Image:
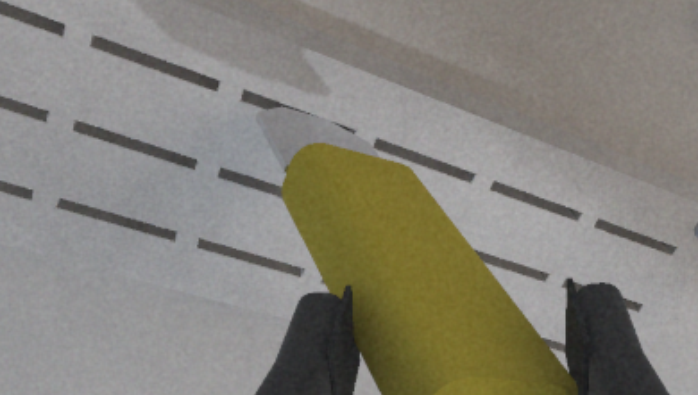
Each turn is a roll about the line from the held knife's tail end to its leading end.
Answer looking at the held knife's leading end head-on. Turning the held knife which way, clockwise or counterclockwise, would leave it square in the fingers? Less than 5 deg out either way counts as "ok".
Clockwise

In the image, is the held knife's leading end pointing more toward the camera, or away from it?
Away

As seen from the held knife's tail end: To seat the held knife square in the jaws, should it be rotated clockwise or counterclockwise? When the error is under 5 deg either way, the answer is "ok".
Counterclockwise
